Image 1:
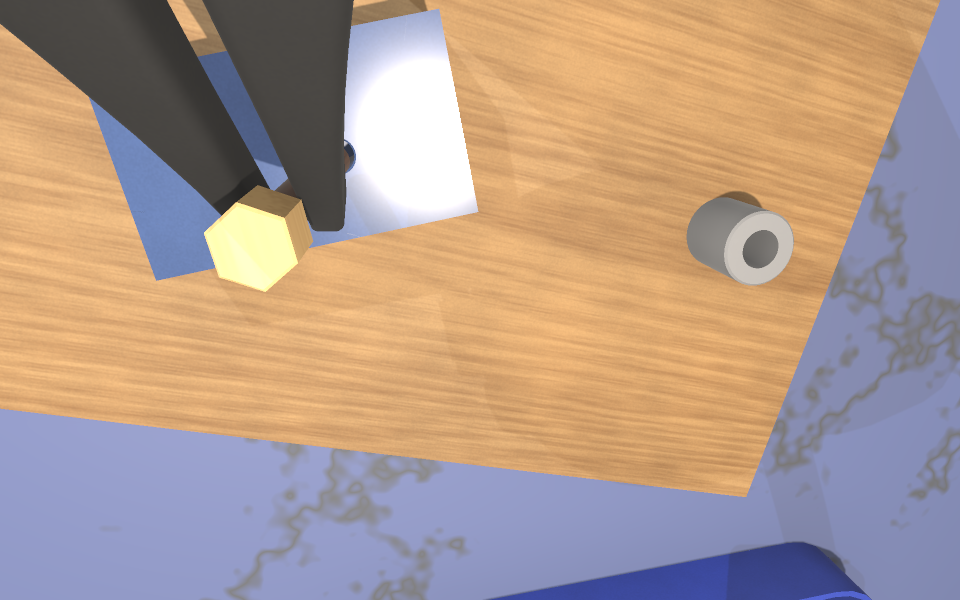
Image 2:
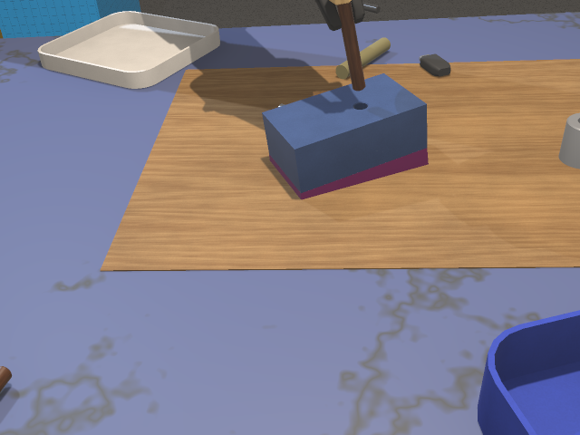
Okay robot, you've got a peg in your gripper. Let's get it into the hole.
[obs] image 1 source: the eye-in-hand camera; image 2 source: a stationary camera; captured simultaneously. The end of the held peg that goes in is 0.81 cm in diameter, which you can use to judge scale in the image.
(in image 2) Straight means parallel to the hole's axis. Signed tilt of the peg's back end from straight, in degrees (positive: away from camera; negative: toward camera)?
-5°
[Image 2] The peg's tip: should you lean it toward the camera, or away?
toward
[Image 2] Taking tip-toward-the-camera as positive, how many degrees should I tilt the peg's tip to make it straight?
5 degrees
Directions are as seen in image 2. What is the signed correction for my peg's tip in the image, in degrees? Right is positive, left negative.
-5°
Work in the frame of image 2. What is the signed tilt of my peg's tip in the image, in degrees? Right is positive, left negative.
5°
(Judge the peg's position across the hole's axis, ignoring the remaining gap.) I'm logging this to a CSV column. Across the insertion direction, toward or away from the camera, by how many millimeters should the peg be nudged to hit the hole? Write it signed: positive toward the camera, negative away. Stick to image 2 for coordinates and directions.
0.7
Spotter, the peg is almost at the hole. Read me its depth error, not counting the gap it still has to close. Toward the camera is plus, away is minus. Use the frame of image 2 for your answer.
-0.7 mm
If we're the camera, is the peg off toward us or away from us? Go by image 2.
away from us
